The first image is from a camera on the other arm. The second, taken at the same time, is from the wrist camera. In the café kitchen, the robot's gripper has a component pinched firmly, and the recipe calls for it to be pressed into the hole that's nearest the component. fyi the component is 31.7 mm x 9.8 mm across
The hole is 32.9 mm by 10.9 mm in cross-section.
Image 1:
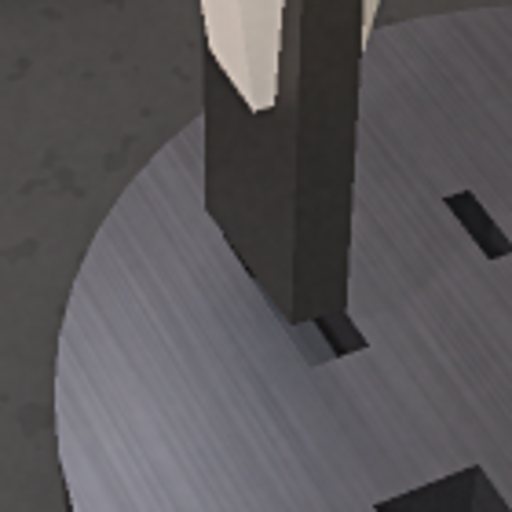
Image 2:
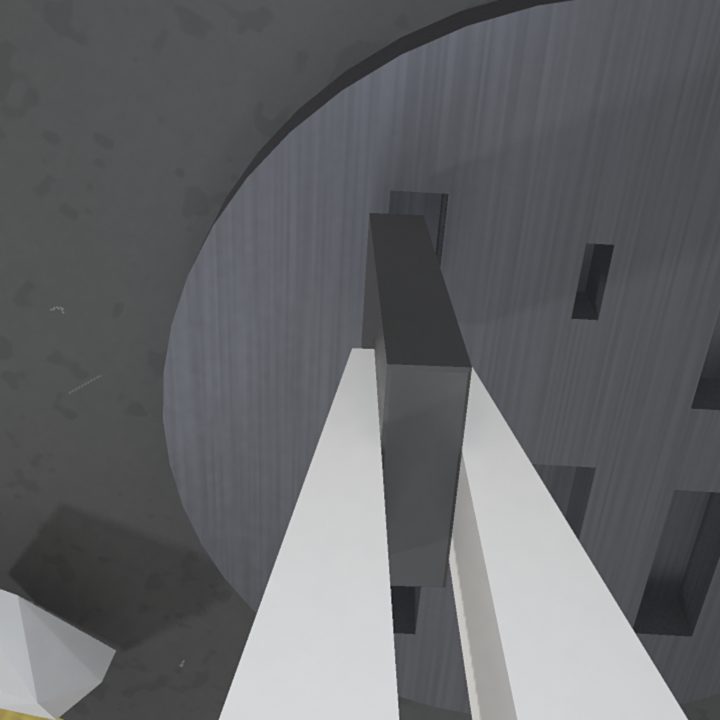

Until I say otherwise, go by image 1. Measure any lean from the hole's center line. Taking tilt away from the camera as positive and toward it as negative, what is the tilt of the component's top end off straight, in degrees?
+6°

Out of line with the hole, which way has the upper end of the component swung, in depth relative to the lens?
Away from the lens

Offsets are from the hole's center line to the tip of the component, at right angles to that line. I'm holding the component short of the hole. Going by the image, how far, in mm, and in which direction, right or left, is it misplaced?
3.5 mm, left

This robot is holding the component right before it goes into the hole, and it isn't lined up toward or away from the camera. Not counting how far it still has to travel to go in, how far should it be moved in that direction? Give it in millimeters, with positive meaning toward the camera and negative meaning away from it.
-2.6 mm
